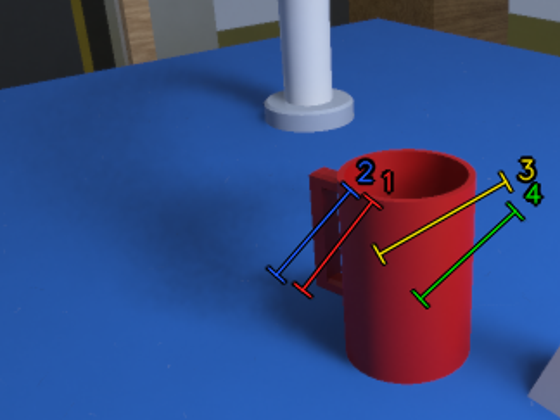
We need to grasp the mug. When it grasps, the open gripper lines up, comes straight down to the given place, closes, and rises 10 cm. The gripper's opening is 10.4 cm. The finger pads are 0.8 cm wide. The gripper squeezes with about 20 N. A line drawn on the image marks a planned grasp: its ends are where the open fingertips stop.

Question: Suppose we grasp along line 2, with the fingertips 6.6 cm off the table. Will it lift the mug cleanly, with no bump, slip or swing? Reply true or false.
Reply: true
